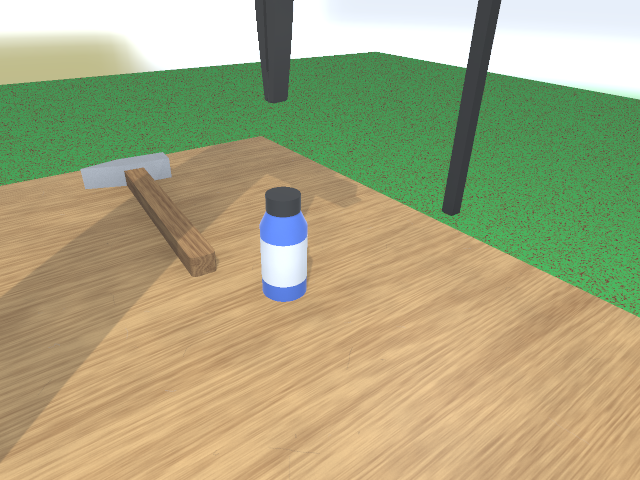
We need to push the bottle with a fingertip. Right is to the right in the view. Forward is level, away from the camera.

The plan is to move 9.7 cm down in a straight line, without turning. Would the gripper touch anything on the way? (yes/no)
yes
